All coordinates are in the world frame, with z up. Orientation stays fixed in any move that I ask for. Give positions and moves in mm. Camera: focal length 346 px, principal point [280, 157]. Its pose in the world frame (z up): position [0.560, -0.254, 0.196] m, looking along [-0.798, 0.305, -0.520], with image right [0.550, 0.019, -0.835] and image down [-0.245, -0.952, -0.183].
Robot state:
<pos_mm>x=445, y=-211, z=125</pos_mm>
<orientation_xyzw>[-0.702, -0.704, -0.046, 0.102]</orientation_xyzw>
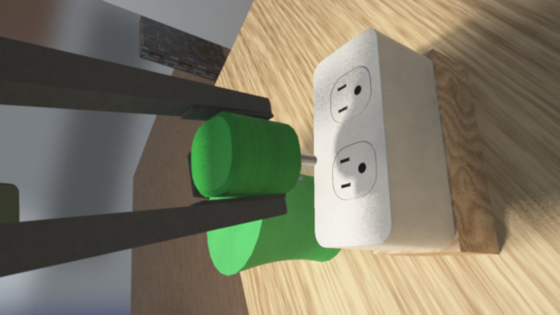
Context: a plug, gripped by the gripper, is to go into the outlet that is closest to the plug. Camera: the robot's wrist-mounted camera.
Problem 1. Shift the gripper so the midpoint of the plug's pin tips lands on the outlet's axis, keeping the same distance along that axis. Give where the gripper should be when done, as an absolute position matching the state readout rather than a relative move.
x=450, y=-211, z=125
